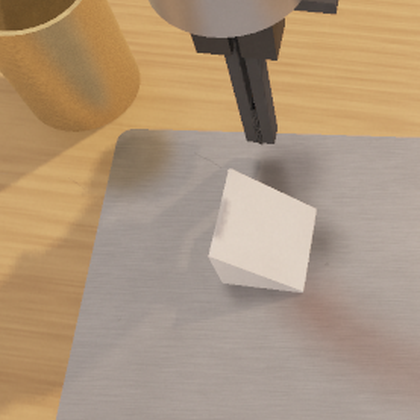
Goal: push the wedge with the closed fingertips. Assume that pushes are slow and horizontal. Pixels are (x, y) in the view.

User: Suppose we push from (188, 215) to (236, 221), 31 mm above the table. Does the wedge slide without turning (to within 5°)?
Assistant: Yes.

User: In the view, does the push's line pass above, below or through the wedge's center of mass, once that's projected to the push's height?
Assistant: Through it

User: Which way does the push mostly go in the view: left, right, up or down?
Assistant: right
